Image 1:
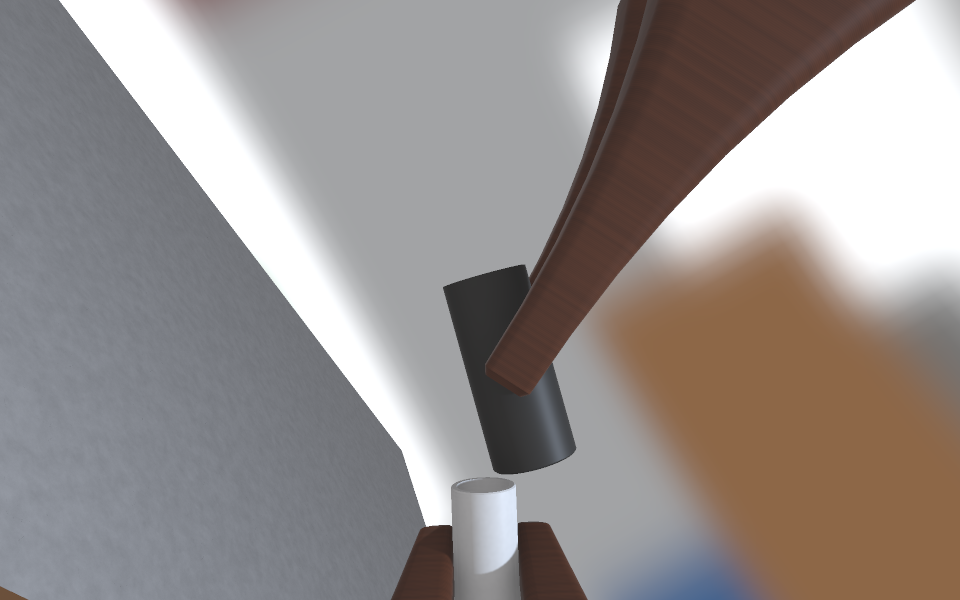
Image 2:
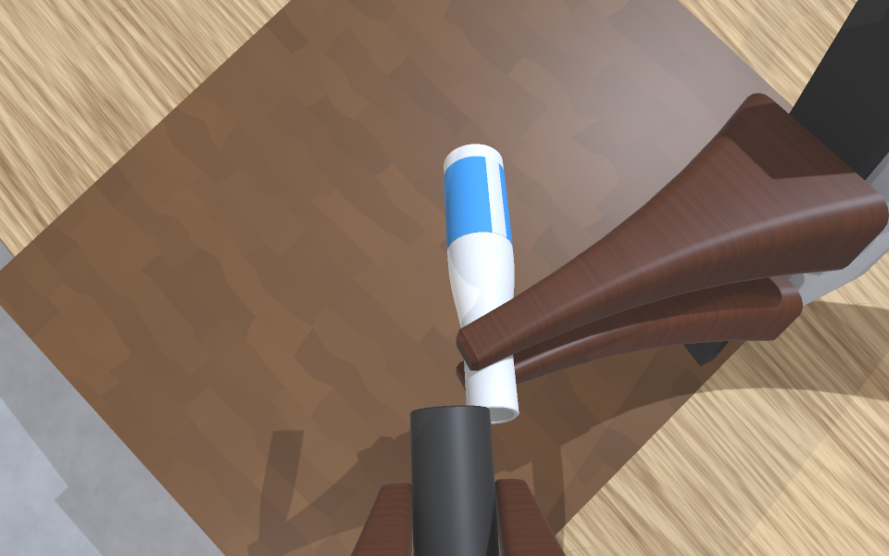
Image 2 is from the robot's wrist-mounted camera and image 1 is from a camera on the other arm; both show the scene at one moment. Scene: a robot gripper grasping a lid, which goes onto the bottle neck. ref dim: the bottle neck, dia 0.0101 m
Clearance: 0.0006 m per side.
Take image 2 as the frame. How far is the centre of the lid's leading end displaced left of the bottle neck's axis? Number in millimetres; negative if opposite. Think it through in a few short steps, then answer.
Leading end at (449, 410), bottle neck at (493, 415)
Gap along the axis ≈ 1.8 mm
Pushed straight on, it lands at (449, 401)
Its miss has a component of 42.7 px left
Scale that way ≈ 5.32 px/mm
Offset = 42.7 / 5.32 = 8.0 mm
Answer: 8.0
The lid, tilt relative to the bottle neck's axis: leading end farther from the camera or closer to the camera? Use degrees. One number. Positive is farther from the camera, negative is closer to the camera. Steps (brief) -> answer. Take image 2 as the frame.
If it were straight, the lid would be seen about 70° from end-on
It's seen about 83° from end-on
Its rear end leans 83 - 70 = 13° farther from the camera, so its leading end points closer to the camera
Answer: -13
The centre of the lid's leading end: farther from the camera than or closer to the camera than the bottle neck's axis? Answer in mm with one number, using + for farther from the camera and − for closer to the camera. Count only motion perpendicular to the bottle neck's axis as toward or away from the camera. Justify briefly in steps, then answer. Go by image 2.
Image 2: leading end at (449, 410), bottle neck at (493, 415)
Image 1: leading end at (535, 459), bottle neck at (483, 484)
Let g be the gap along the axis, d the offset away from image 2's camera, and s the offset to the right in image 2
s ≈ -8.0 mm
In image 2 it looks -1.5 mm out along the axis: 0.94 g + 0.33 d + 0.01 s = -1.5
In image 1 it looks 8.8 mm across the axis (right is positive): -1.0 d + 0.04 s = 8.8
Solving: g = 1.7 mm, d = -9.1 mm
Answer: -9.1
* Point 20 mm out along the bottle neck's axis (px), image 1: (478, 355)
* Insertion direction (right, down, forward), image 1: [0.04, 1.00, -0.03]
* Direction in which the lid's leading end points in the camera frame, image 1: [0.27, 0.96, -0.02]
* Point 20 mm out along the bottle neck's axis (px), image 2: (501, 525)
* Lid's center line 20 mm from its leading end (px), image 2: (455, 529)
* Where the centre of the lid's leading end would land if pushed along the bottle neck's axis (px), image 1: (535, 470)
